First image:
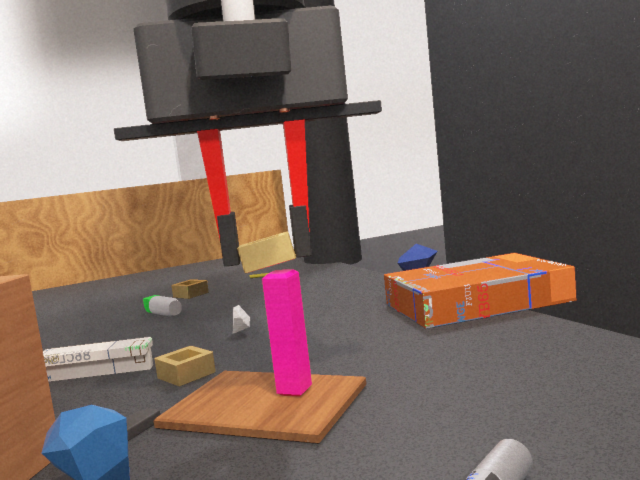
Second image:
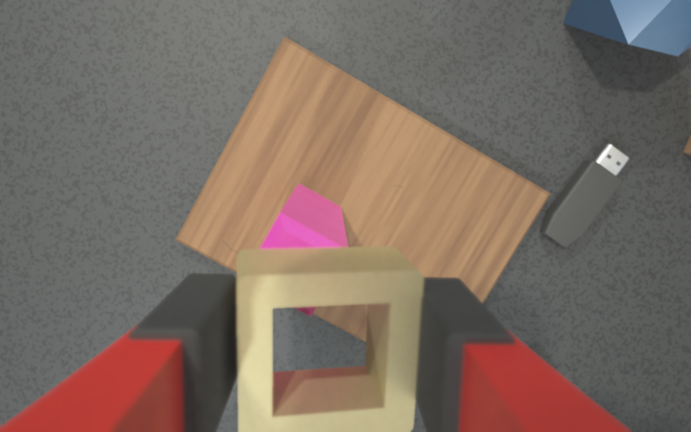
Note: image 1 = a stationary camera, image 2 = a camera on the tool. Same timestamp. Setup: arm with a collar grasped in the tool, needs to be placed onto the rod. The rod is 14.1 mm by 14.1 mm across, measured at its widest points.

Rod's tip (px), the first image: x=280, y=271
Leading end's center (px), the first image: x=270, y=263
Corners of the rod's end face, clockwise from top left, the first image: x=266, y=274, x=275, y=269, x=293, y=269, x=284, y=273
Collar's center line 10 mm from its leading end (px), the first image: x=265, y=245
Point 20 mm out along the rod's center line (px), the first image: x=275, y=233
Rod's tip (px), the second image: x=294, y=268
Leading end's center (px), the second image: x=318, y=323
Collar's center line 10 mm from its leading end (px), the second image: x=327, y=349
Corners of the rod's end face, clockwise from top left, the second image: x=283, y=229, x=333, y=257, x=305, y=305, x=255, y=279
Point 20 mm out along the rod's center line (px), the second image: x=285, y=303
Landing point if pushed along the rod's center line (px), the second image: x=318, y=316
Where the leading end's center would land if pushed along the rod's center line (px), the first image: x=271, y=269
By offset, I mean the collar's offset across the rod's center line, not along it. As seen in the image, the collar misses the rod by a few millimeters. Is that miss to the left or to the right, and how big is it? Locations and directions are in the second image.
To the right, 5.3 mm
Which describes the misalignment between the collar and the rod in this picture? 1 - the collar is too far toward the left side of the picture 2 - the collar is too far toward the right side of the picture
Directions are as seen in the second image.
2
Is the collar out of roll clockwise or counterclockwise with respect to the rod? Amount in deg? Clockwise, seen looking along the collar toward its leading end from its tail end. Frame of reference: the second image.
28.2 deg counterclockwise
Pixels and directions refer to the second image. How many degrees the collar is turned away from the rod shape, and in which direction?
28.2° counterclockwise
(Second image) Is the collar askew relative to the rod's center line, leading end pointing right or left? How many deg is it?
9.9 deg left
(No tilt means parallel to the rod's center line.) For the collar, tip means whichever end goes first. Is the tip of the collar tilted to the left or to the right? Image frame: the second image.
The tip is tilted to the left.
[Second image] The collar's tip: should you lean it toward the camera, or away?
away
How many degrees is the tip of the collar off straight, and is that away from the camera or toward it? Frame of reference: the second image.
3.3°, toward the camera
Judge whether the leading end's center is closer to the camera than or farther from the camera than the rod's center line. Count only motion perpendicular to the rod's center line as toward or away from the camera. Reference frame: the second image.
Farther
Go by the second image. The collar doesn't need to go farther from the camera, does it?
No, it doesn't.
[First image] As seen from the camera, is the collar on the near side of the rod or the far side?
far
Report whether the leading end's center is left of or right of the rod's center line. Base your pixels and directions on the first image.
Left
